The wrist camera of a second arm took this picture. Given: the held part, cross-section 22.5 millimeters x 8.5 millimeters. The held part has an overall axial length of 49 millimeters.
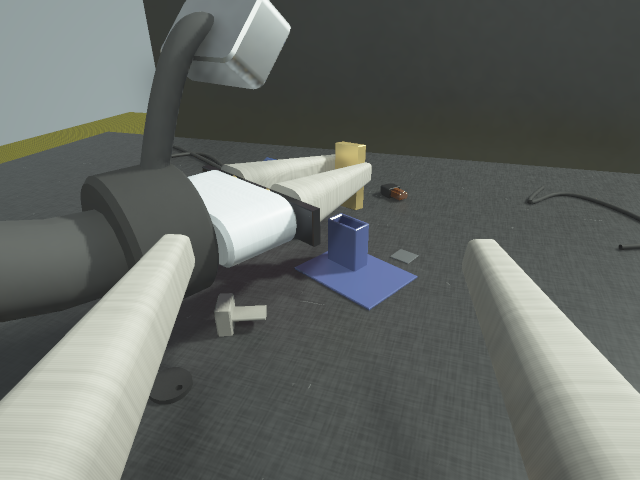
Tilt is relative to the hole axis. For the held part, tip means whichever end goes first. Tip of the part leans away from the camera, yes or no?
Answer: No

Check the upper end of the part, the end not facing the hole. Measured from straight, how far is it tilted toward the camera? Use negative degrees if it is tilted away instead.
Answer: -6°

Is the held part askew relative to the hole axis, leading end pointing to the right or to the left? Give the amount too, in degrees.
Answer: 1° left

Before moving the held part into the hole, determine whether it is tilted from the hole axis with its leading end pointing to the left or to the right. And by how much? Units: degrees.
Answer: 1° left
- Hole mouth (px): (348, 221)
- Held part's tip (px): (348, 206)
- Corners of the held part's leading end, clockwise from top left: (335, 204), (341, 202), (361, 208), (355, 210)
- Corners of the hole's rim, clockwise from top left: (331, 218), (341, 214), (364, 223), (355, 228)
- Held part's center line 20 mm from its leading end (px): (349, 181)
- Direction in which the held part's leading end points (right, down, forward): [-0.01, 0.93, 0.37]
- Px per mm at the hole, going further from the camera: 0.5
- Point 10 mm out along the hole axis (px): (348, 209)
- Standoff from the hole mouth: 12.1 mm
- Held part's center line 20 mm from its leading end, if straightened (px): (348, 182)
